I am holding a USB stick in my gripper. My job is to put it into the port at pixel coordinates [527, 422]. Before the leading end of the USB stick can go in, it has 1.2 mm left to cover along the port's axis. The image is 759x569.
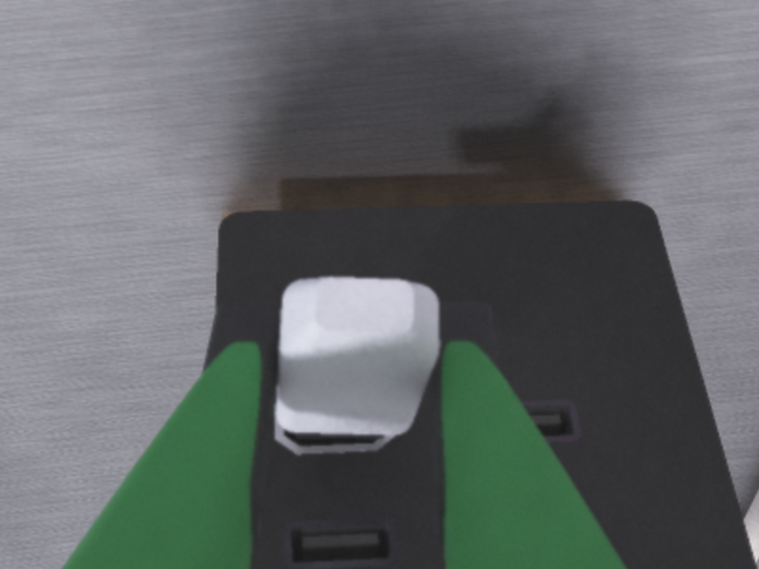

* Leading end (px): (339, 422)
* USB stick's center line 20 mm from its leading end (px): (349, 377)
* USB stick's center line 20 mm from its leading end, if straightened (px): (340, 328)

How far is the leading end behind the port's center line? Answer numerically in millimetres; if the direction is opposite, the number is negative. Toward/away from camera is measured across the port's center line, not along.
-3.6

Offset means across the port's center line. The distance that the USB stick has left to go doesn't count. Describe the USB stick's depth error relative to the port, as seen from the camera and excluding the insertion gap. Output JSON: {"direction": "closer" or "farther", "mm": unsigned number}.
{"direction": "closer", "mm": 3.6}

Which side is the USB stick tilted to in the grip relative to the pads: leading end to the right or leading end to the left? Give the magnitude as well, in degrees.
Left, 4.6°

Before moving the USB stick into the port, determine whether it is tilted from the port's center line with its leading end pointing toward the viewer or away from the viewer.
Away

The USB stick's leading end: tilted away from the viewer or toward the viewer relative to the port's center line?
Away

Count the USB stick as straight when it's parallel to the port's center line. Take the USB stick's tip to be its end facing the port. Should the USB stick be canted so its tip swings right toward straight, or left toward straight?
Right
